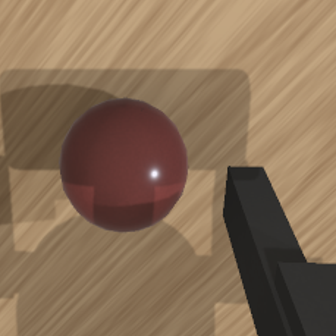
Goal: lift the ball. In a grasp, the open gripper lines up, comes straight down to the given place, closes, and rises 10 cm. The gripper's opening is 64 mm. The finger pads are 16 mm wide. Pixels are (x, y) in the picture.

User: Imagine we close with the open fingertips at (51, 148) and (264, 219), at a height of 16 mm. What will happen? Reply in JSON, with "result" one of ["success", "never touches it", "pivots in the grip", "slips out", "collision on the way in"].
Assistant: {"result": "success"}
